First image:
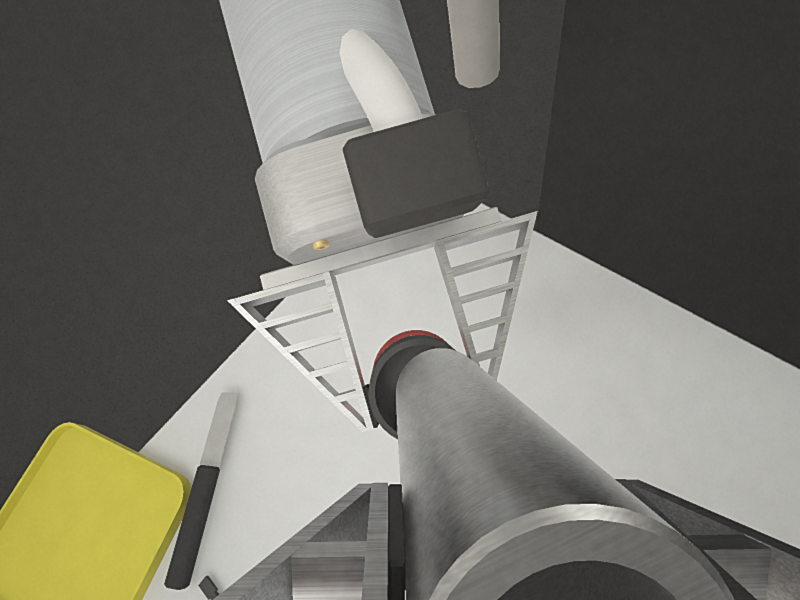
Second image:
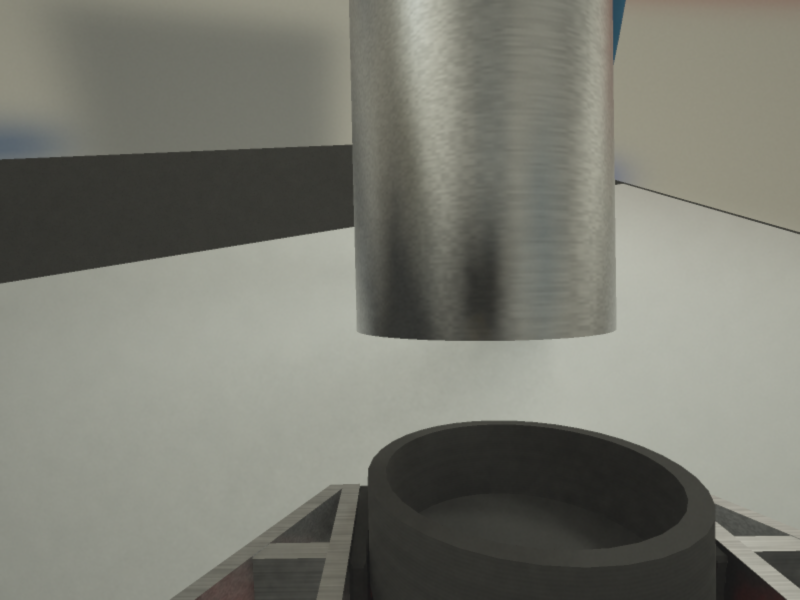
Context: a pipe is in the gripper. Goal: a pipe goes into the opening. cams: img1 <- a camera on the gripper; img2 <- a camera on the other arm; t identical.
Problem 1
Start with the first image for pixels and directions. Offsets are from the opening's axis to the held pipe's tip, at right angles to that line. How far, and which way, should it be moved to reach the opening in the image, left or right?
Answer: 4 mm left
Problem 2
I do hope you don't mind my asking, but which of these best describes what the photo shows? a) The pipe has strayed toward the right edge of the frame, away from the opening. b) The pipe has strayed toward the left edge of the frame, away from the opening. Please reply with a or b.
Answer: a
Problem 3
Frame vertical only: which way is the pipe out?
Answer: Toward the top
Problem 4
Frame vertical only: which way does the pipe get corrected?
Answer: Toward the bottom
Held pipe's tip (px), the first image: (441, 393)
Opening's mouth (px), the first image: (422, 392)
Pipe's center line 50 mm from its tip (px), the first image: (476, 464)
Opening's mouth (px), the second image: (522, 467)
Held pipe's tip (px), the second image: (479, 326)
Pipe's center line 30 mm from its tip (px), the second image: (474, 41)
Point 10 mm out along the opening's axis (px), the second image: (521, 377)
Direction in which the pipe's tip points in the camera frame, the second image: [0.02, 1.00, 0.02]
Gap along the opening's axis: 16 mm
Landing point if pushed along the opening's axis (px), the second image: (482, 475)
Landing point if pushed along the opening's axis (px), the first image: (435, 381)
